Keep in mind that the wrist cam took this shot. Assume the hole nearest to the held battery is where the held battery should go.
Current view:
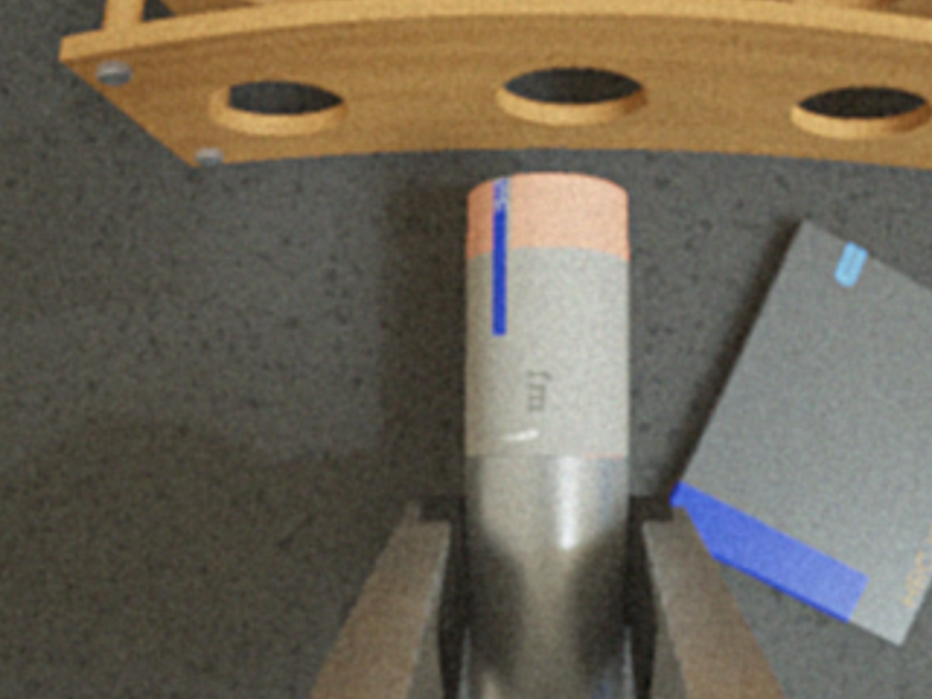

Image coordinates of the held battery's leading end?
(547, 196)

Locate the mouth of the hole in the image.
(572, 97)

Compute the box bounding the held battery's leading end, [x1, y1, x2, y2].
[468, 172, 626, 216]

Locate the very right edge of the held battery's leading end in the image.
(626, 196)

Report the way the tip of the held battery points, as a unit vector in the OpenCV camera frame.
[0.00, -1.00, -0.05]

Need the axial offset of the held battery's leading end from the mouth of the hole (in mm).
16.0

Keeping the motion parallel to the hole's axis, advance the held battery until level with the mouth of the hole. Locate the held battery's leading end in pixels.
(547, 88)

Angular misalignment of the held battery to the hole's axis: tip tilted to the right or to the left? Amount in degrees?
0.1 degrees right

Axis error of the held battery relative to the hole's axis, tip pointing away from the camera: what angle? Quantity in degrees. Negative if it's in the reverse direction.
0.0

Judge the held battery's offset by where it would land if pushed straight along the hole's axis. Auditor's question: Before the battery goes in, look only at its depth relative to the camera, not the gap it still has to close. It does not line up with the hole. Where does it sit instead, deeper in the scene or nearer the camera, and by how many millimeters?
Nearer the camera, 3.3 mm

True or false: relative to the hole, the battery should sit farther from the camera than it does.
True

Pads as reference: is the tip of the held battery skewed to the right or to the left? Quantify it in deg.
0.1 degrees right
